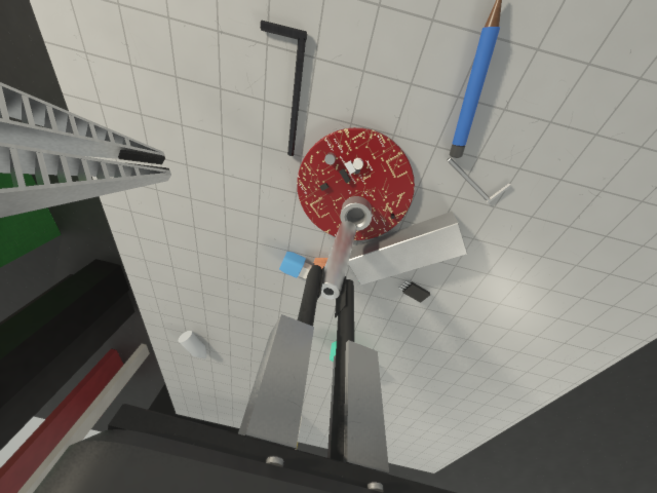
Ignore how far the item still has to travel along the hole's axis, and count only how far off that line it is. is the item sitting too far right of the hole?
no
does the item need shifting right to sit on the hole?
yes
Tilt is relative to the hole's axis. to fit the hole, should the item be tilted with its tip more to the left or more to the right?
left
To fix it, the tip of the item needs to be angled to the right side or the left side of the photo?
It needs to be angled to the left side.
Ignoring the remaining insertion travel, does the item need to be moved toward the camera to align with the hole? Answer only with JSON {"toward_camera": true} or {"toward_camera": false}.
{"toward_camera": true}
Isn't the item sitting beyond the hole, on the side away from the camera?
Yes
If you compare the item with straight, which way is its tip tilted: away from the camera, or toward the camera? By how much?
Toward the camera, 3 degrees
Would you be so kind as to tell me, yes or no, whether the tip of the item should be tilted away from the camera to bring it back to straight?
Yes
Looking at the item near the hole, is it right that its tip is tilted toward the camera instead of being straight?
Yes
